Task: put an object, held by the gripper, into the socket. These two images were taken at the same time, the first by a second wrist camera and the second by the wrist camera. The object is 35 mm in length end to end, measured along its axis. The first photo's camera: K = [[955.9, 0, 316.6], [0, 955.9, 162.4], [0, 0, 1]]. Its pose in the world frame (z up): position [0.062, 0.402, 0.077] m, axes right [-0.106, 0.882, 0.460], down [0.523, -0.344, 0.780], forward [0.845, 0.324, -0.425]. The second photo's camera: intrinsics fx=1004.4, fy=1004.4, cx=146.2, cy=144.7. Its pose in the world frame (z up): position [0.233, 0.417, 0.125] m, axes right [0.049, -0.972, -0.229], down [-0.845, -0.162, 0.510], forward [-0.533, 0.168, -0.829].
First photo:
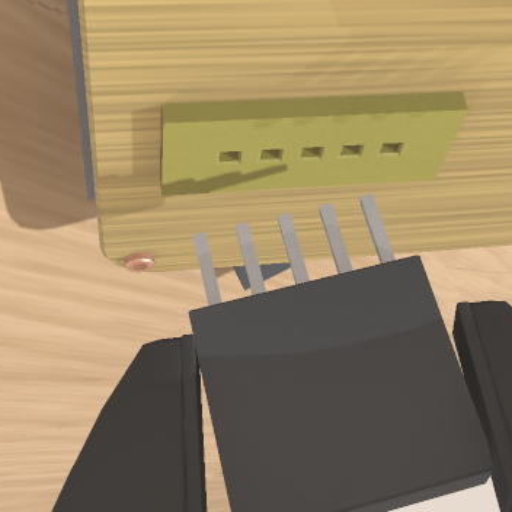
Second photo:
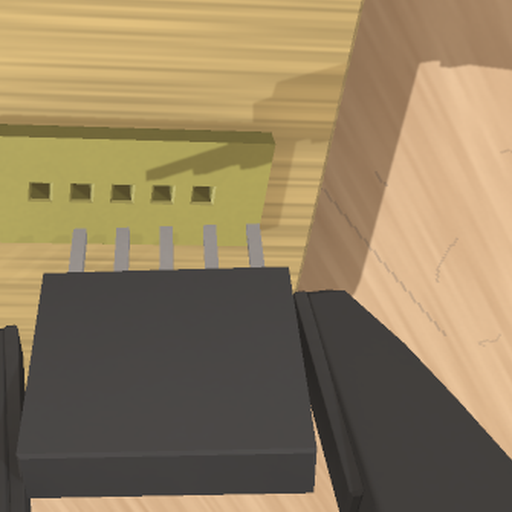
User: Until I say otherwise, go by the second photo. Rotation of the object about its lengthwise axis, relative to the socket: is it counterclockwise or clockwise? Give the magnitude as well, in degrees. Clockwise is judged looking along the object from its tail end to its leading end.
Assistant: Counterclockwise, 8.2 deg

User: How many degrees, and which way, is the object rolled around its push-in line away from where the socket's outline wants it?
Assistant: 8.2° counterclockwise.
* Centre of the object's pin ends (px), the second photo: (166, 231)
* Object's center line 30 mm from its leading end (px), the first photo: (355, 465)
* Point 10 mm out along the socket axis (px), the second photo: (129, 244)
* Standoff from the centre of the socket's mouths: 8.2 mm
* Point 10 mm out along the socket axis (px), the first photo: (324, 224)
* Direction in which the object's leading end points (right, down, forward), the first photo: [-0.26, -0.82, 0.51]
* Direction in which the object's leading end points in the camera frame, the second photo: [0.01, -0.56, 0.83]
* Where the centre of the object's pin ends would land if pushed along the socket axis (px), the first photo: (274, 158)
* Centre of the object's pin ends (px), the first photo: (283, 217)

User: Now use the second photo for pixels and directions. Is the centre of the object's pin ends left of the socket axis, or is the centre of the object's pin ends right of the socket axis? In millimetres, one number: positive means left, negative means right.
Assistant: -4.5

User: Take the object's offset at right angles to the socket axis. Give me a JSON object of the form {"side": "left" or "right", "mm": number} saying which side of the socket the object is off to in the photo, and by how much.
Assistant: {"side": "right", "mm": 4.5}

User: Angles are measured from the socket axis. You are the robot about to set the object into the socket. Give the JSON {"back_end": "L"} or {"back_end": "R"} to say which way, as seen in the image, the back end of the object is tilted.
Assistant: {"back_end": "L"}

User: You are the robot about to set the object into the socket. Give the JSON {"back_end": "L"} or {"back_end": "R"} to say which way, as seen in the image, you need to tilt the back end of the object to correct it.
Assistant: {"back_end": "R"}
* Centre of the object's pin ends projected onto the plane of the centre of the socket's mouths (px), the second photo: (159, 190)
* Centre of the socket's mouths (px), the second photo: (122, 193)
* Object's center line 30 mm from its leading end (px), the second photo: (166, 434)
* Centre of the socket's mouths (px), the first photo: (311, 153)

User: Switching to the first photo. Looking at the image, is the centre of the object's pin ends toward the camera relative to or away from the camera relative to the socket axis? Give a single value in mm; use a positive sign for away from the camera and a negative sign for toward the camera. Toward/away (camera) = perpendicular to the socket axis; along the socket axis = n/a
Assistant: -0.3

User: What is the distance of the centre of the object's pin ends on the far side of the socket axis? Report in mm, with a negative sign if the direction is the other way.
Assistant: -0.3
